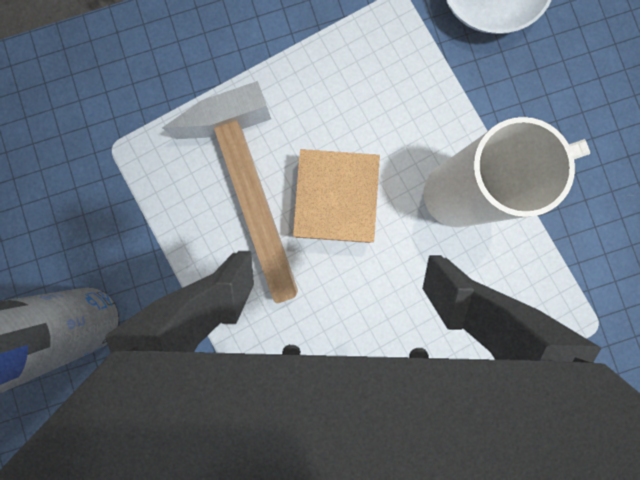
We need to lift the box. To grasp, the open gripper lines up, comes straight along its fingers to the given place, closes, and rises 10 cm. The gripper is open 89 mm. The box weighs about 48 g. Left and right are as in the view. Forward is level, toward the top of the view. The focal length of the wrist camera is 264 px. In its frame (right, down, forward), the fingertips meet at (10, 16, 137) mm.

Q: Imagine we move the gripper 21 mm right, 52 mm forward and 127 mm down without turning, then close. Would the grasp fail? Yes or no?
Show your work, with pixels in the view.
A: Open fingertips: (305, 207) and (394, 210)
Their height above the table: 17 mm
Way in: a finger hits the box at (303, 222).
Answer: Yes
